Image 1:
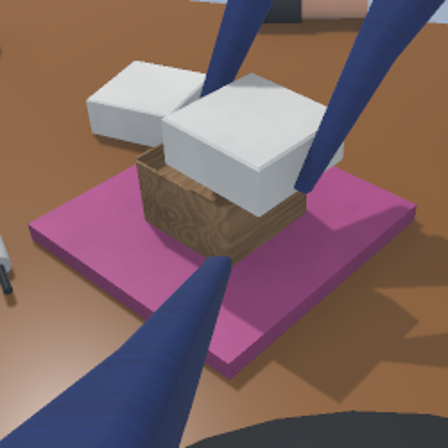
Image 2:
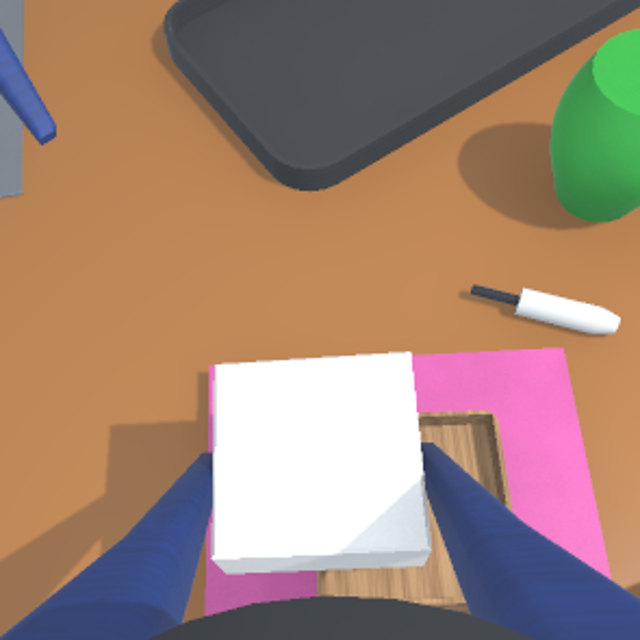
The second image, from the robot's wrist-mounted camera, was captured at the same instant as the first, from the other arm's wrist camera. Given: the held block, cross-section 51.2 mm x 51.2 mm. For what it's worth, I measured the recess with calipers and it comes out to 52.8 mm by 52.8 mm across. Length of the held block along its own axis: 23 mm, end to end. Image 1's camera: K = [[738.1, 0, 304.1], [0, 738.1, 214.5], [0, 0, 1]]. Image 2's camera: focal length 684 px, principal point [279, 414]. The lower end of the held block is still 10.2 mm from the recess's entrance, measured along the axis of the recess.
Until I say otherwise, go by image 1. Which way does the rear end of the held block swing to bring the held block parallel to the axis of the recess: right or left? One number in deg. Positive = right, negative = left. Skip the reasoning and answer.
-1
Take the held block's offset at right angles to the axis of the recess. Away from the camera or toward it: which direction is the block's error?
Toward the camera.
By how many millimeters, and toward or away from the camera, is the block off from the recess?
22.5 mm toward the camera.
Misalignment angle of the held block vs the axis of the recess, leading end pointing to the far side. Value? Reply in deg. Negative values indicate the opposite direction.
1
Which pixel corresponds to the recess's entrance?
[221, 155]
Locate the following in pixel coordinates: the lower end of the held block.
[255, 163]
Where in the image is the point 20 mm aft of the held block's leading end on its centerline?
[254, 121]
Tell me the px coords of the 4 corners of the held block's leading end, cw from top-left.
[169, 165], [251, 118], [339, 161], [258, 217]
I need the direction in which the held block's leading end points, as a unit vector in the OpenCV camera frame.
[-0.04, 0.77, 0.63]
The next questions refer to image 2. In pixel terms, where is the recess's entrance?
[411, 503]
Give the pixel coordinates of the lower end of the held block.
[319, 476]
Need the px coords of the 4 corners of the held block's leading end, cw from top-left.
[231, 400], [401, 390], [418, 563], [230, 570]
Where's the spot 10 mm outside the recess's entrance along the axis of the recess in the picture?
[415, 494]
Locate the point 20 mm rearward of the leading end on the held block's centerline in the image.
[315, 453]
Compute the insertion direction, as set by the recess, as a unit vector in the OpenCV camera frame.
[0.07, 0.39, 0.92]
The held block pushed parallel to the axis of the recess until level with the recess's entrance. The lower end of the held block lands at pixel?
[319, 487]
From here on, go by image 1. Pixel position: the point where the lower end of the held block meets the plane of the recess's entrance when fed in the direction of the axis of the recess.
[255, 183]
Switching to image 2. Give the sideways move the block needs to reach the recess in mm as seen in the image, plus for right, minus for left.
+26.4 mm
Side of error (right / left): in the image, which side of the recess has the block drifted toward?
Left
